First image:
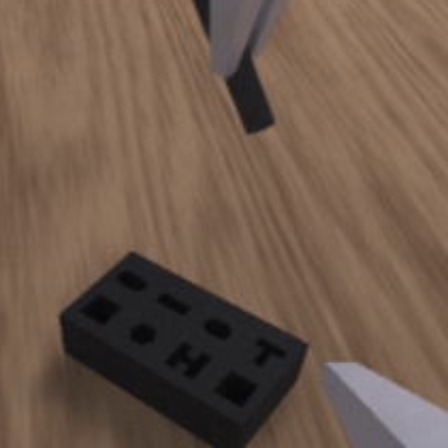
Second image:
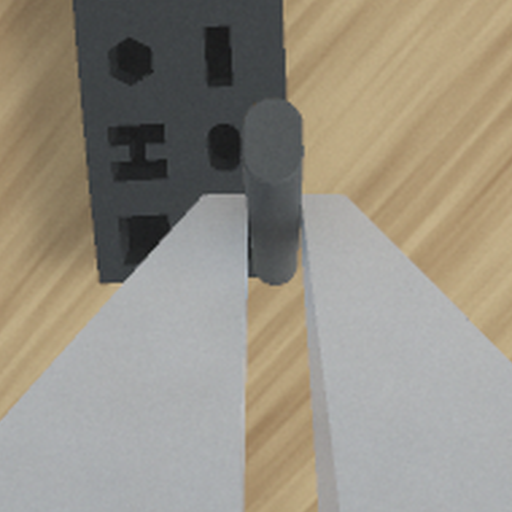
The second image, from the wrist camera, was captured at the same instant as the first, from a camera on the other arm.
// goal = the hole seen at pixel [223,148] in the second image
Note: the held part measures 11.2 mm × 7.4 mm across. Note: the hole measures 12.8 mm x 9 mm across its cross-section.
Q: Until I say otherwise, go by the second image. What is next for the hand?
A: Swing the held part's back end 35 degrees down in the image, pivoting on its tip. Twist it 3 degrees counterclockwise, as seen from its back end. Move the held part 12 mm left and 2 mm down in the image. Then slide it straight in.
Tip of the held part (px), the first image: (260, 128)
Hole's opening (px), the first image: (217, 328)
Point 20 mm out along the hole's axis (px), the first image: (222, 296)
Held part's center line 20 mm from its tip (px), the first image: (238, 70)
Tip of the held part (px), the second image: (275, 253)
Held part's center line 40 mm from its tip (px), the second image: (273, 166)
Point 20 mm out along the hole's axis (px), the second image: (221, 165)
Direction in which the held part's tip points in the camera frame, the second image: [0.02, 0.33, 0.94]
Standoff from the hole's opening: 91 mm
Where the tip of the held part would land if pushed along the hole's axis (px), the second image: (268, 141)
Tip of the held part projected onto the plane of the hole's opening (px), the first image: (229, 311)
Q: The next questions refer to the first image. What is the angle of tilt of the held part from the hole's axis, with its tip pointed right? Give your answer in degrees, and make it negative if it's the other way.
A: +31
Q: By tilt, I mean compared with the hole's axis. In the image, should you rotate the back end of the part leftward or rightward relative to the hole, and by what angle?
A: Rightward, 31°
